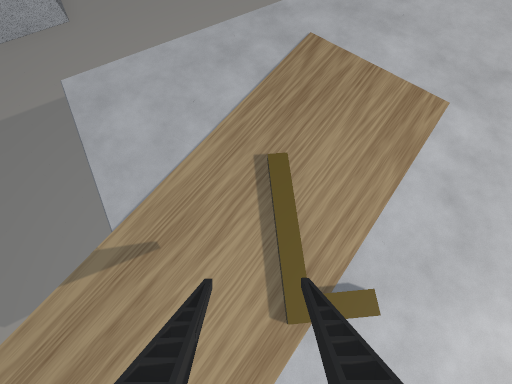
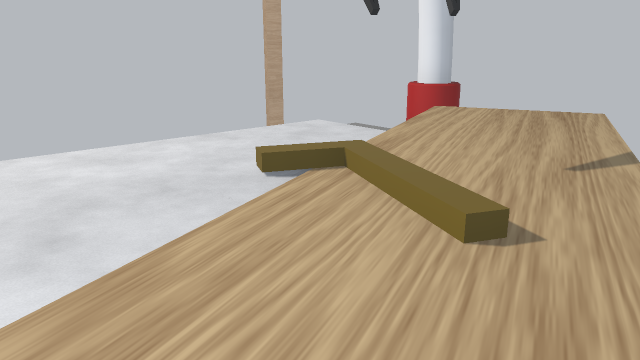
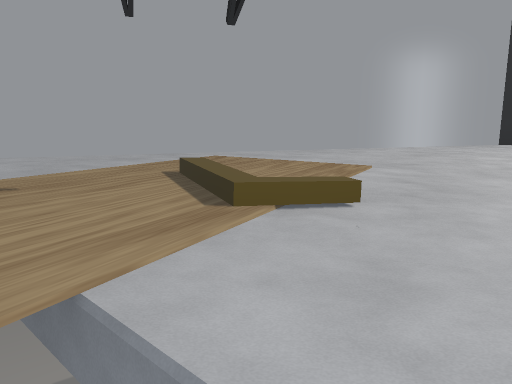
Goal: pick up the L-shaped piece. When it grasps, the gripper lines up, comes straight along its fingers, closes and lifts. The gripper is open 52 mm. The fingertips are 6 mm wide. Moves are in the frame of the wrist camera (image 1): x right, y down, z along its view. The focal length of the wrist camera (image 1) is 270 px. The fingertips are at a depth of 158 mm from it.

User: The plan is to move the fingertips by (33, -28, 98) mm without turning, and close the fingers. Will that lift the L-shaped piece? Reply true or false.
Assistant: false

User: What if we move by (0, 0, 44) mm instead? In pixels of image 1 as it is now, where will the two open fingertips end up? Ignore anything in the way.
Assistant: (222, 263) and (291, 262)

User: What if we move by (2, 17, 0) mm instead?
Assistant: (215, 311) and (304, 310)

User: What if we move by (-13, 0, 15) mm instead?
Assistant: (195, 275) and (276, 274)
